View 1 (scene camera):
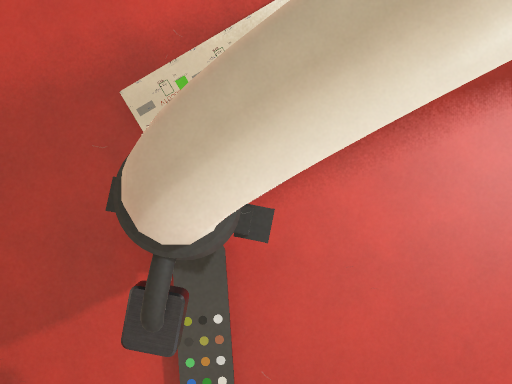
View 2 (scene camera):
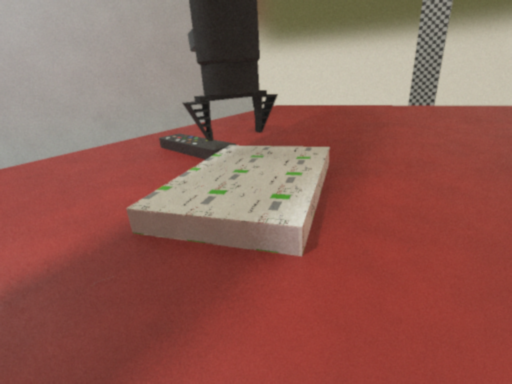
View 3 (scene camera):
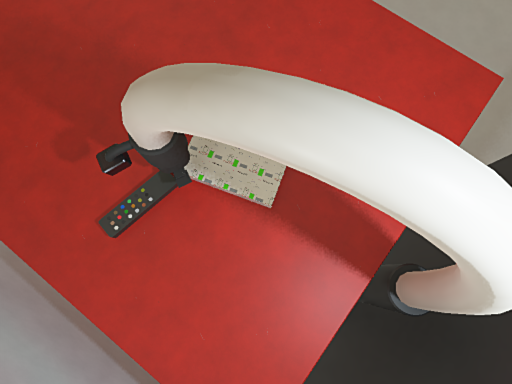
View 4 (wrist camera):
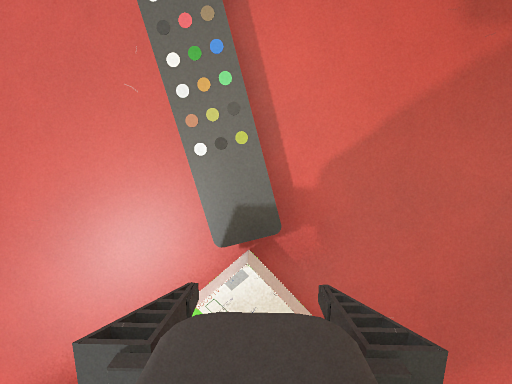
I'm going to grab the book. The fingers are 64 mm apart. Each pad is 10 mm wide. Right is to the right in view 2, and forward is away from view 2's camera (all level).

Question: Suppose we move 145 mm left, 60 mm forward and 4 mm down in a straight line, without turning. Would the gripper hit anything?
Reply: No.
